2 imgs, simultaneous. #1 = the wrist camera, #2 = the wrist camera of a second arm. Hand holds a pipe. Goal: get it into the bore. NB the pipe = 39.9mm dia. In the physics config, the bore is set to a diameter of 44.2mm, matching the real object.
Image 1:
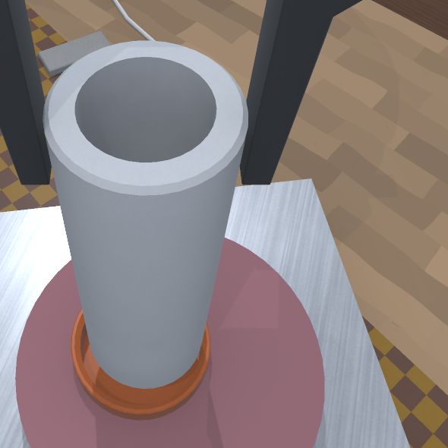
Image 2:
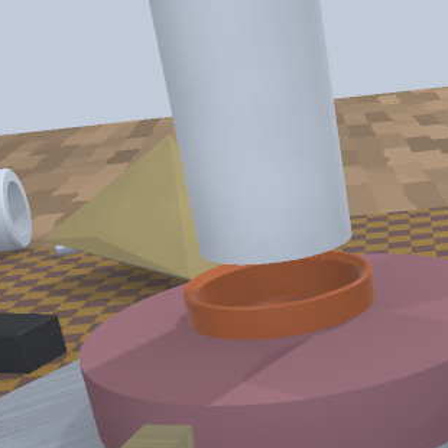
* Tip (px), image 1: (145, 329)
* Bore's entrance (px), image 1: (140, 339)
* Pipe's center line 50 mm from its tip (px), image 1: (145, 263)
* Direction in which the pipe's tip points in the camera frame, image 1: [0.00, 0.61, 0.79]
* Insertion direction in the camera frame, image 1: [0.00, 0.61, 0.79]
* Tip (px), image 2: (276, 242)
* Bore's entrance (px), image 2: (278, 276)
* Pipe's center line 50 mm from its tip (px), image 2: (242, 41)
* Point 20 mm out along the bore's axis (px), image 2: (265, 203)
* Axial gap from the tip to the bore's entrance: 9.6 mm
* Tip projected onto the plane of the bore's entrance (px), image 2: (282, 277)
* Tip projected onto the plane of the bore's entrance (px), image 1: (145, 339)
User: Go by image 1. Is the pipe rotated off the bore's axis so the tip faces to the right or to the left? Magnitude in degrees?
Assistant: 0.0°
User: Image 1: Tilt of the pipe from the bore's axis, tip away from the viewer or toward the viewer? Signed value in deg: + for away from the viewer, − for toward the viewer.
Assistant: -0.2
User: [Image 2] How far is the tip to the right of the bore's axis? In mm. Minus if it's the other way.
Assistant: +1.2
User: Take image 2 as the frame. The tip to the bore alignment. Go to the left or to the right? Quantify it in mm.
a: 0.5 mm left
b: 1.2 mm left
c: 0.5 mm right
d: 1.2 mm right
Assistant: b
